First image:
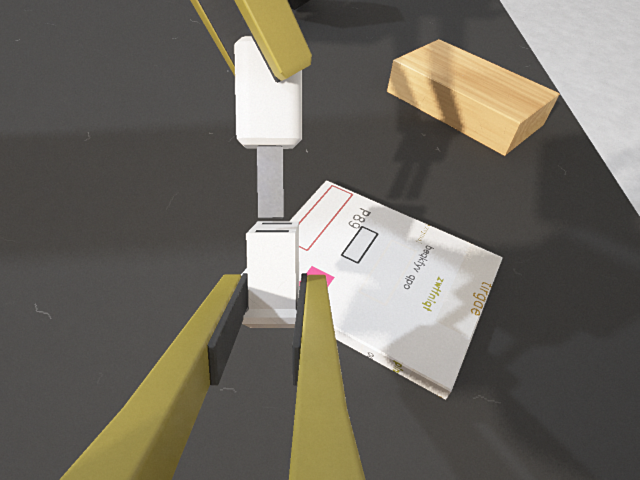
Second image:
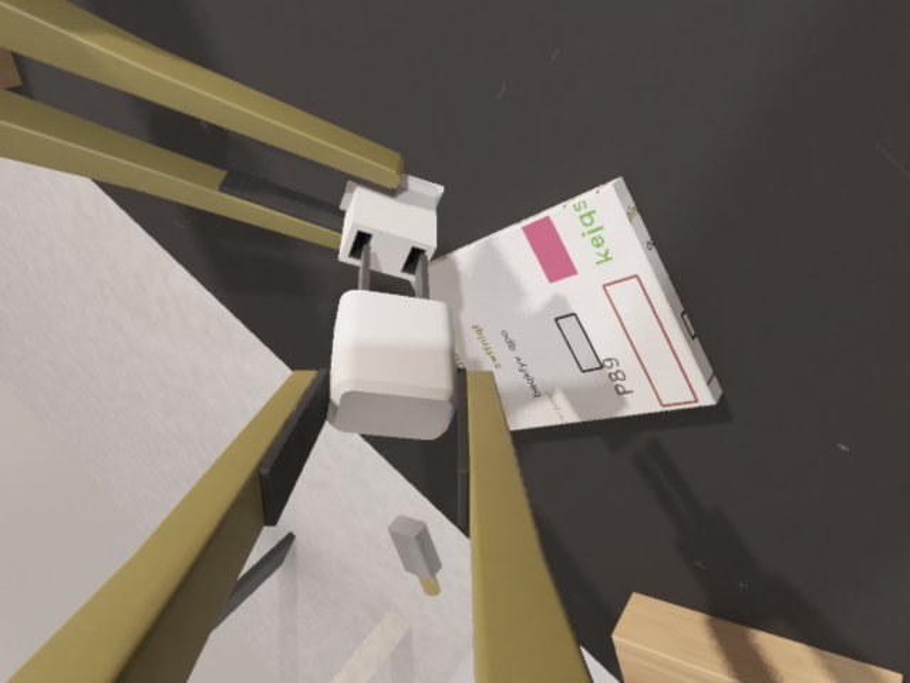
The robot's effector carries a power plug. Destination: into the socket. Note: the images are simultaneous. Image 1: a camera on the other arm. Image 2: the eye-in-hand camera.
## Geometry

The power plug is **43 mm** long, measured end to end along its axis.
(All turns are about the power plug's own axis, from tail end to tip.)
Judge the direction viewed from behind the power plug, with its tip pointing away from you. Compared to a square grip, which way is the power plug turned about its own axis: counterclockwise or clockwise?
Clockwise
